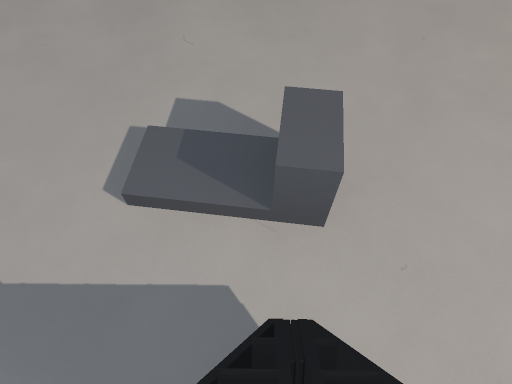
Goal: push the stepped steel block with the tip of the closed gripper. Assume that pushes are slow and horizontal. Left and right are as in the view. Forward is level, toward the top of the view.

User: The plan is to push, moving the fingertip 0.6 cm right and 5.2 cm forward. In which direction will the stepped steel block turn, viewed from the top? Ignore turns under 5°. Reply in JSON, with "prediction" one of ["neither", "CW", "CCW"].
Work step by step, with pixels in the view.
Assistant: The push goes from (289, 339) to (298, 192).
In the view, it goes mostly up.
The center of mass is at (263, 164).
The push's line passes right of the center of mass.
Pushing up, right of the center of mass, turns it counterclockwise.
Answer: {"prediction": "CCW"}

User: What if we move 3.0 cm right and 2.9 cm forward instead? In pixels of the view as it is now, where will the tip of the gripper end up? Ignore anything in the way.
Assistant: (370, 249)

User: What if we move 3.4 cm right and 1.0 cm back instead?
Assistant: (410, 374)
